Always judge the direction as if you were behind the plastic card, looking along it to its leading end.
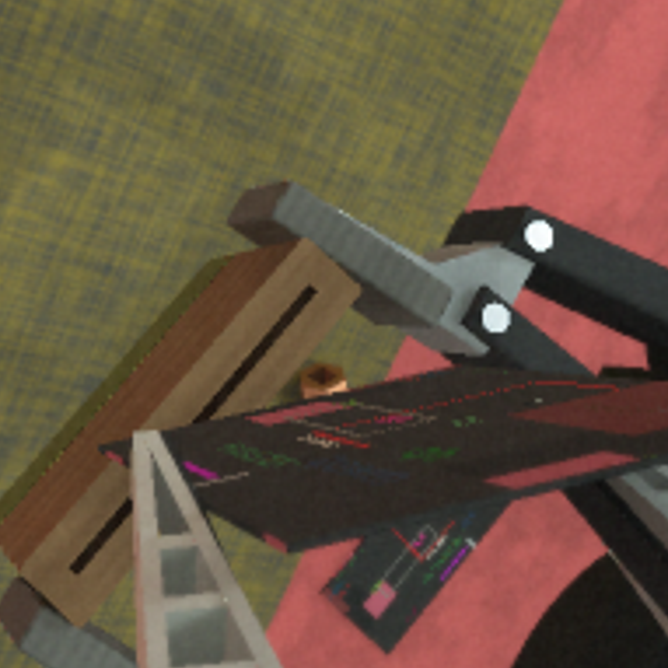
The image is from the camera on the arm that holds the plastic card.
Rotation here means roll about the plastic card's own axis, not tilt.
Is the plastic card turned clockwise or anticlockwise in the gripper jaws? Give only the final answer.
Anticlockwise

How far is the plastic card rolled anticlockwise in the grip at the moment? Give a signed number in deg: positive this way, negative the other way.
8
